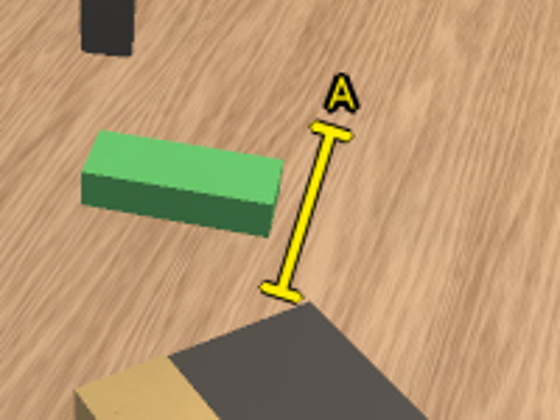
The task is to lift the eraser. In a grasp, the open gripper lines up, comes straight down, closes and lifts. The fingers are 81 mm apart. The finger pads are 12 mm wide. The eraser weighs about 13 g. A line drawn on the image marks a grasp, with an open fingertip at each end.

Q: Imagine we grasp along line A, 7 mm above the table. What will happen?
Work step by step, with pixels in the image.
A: Open fingertips: (280, 292) and (331, 131)
Way in: clear.
Between the pads: nothing. They close 3 mm to the side of it.
Answer: The fingers miss it, and close on air.
